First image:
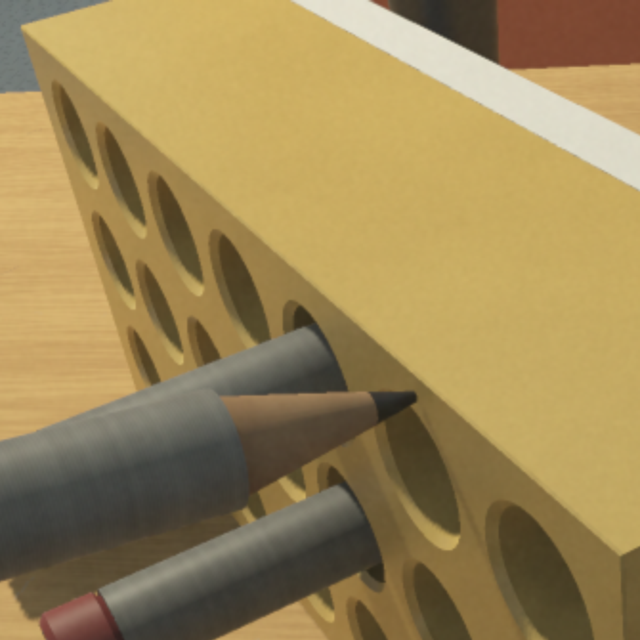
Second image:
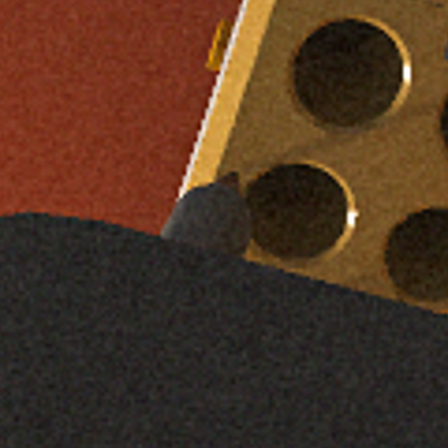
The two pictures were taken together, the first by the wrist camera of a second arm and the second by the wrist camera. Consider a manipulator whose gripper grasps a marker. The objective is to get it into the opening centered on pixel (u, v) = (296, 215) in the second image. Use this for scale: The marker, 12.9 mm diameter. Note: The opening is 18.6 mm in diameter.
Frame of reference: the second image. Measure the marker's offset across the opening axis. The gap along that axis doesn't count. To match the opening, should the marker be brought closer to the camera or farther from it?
Farther
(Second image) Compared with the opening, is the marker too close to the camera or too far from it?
Too close
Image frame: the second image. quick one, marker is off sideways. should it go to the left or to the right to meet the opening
to the right
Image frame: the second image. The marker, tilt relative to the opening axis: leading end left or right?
right
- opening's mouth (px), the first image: (414, 470)
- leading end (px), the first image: (414, 396)
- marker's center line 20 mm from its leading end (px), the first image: (245, 443)
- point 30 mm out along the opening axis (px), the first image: (179, 574)
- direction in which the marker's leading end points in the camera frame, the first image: [0.86, -0.28, 0.43]
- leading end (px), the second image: (233, 174)
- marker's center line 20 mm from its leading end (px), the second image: (215, 216)
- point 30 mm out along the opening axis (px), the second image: (302, 293)
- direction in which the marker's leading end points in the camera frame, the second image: [0.15, -0.41, 0.90]
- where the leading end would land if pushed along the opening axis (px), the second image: (233, 174)
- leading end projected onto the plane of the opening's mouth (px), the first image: (416, 395)
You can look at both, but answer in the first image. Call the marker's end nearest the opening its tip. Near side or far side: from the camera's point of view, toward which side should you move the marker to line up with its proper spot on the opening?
Far side
